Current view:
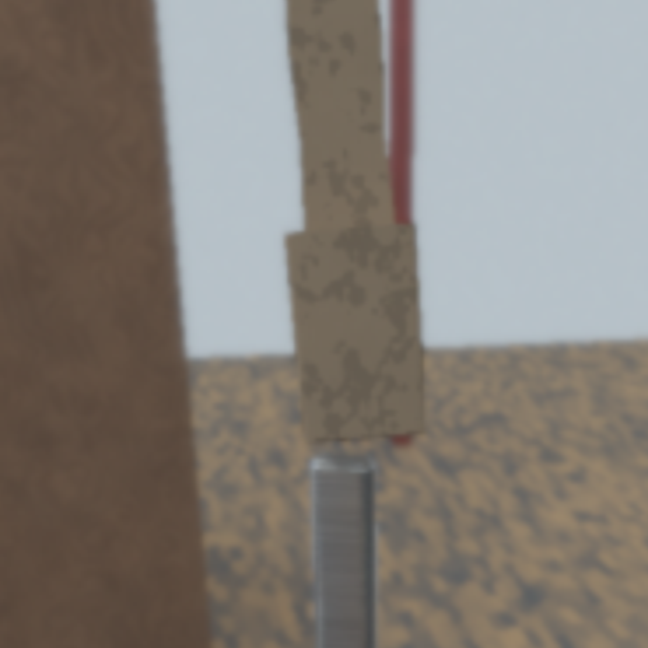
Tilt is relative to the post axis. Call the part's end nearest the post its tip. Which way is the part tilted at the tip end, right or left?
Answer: Right
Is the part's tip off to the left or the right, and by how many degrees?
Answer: The right, 3.6°
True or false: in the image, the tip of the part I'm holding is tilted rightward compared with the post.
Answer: True
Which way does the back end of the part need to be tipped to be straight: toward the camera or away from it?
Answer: The back end needs to be tipped toward the camera.
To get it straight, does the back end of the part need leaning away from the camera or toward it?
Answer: Toward the camera
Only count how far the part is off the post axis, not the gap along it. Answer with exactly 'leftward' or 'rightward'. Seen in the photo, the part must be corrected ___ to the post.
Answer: leftward
